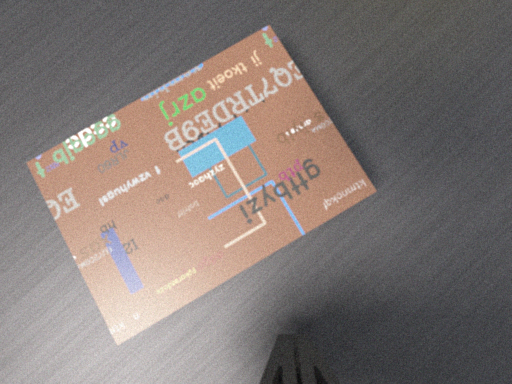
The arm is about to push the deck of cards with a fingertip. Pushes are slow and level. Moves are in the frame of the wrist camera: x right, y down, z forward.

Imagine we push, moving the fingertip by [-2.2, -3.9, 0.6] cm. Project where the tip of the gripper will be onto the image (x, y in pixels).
[228, 227]

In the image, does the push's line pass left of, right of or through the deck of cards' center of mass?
Through it

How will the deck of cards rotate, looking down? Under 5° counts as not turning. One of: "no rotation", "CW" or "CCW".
no rotation
